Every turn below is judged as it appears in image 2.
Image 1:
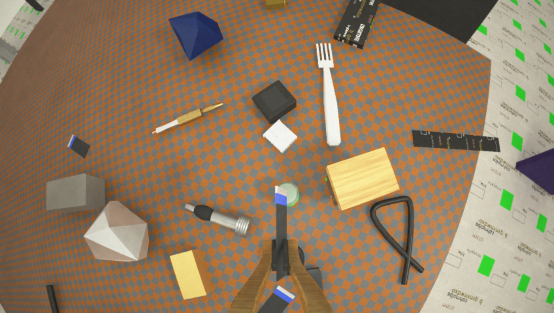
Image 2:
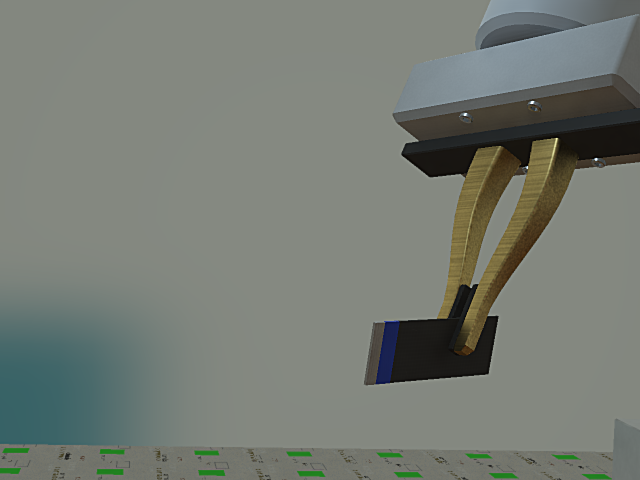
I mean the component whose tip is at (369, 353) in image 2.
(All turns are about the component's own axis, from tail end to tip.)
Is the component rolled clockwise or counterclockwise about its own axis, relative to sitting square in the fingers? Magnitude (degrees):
16 deg clockwise
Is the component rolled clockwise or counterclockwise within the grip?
Clockwise
